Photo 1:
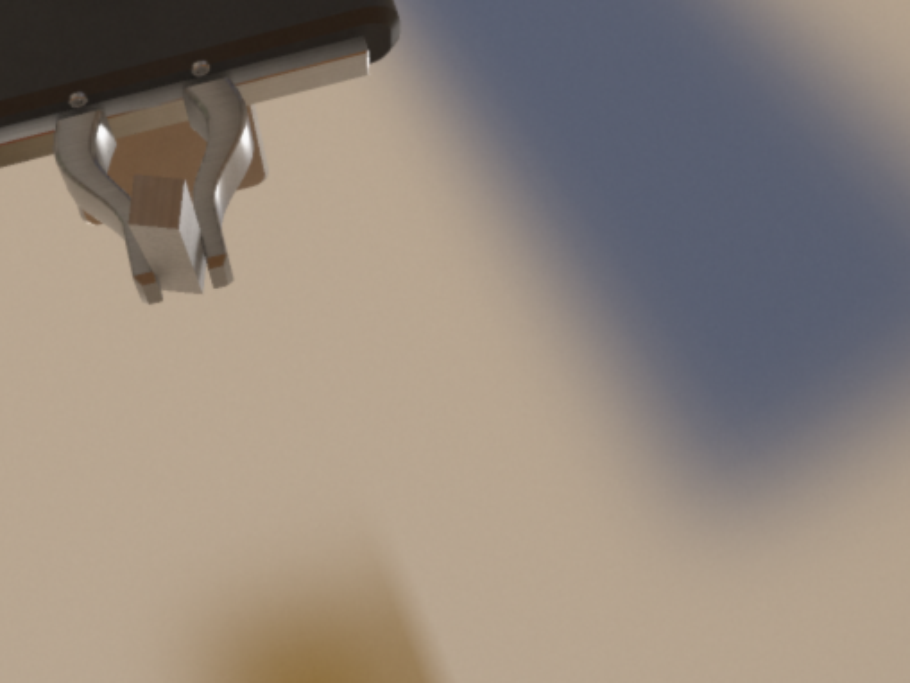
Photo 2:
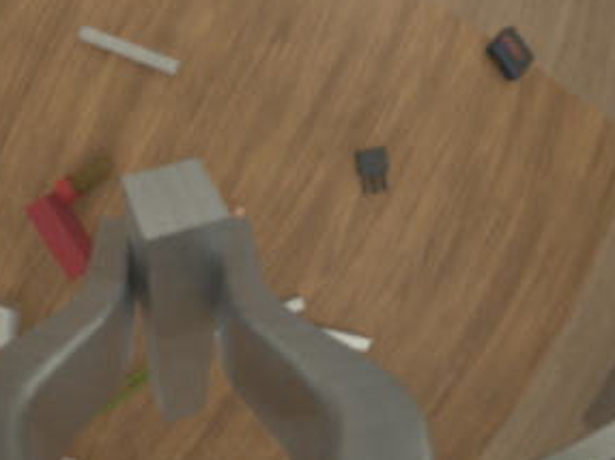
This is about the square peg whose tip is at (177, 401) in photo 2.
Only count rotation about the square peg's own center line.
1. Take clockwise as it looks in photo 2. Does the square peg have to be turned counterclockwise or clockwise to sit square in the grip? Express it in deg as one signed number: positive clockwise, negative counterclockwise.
20
